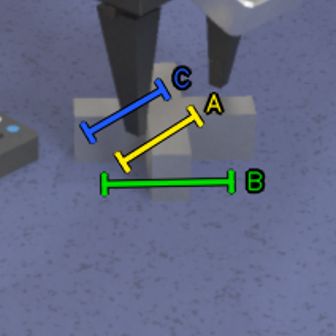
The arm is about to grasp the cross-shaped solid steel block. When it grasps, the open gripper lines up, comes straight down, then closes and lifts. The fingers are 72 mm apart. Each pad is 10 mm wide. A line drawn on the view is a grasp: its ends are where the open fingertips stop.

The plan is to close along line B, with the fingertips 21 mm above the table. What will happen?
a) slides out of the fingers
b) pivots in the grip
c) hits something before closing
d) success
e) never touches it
e
